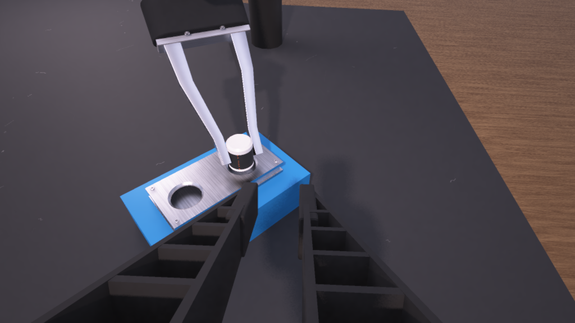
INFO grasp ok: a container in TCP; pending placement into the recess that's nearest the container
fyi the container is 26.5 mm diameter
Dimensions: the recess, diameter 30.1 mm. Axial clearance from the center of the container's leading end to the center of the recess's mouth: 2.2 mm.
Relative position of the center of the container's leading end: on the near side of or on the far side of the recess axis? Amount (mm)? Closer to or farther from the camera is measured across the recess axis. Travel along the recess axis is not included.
2.3 mm to the near side
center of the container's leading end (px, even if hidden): (241, 163)
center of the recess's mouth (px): (241, 163)
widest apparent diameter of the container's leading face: 21 px
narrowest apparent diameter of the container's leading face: 15 px
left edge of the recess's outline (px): (227, 165)
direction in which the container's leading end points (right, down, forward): [-0.03, 0.70, 0.71]
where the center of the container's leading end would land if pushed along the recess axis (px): (241, 165)
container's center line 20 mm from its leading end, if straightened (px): (240, 150)
